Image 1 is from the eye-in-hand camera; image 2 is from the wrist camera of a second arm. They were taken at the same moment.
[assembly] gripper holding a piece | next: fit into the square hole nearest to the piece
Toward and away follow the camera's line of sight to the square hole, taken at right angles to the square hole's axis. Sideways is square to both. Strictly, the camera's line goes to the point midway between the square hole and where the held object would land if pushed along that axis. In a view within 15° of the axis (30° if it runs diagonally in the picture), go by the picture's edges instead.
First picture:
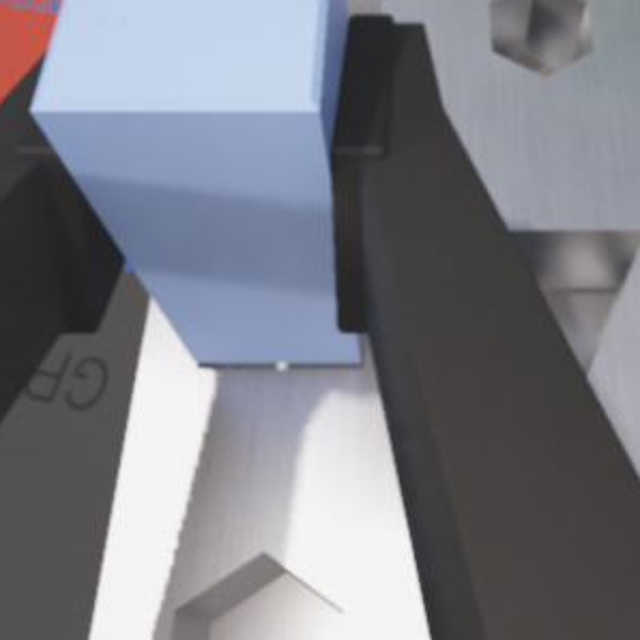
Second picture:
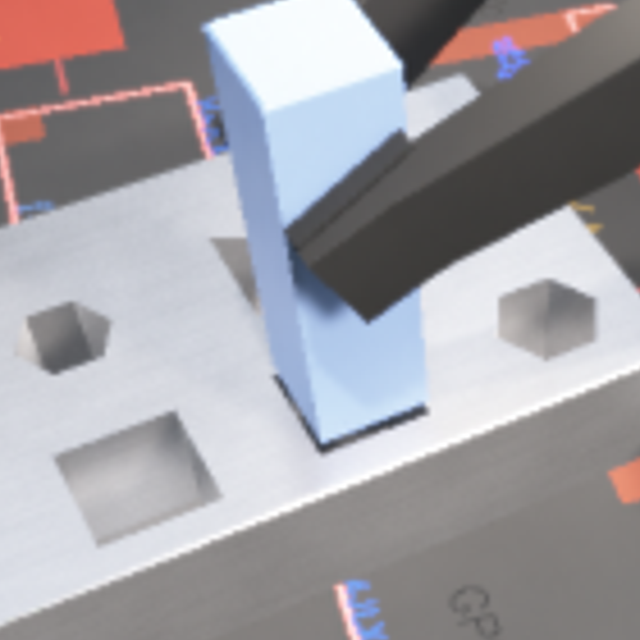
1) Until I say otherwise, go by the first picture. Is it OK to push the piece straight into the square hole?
Yes. It's lined up and straight, so guide it straight in.
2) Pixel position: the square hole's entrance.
(287, 282)
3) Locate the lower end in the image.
(285, 278)
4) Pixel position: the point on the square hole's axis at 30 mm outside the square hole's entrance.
(265, 211)
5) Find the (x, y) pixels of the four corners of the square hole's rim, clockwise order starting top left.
(219, 204), (370, 204), (364, 369), (196, 369)
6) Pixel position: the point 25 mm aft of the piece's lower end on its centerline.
(267, 219)
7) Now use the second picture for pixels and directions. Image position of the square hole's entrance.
(350, 394)
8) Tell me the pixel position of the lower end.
(350, 385)
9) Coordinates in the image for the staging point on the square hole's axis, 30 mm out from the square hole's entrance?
(336, 291)
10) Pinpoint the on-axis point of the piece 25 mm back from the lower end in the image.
(338, 298)
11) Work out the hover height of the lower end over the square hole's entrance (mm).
2.8
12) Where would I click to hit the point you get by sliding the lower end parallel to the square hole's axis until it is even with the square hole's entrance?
(352, 394)
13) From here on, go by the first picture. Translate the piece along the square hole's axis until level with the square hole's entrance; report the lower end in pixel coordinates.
(287, 284)
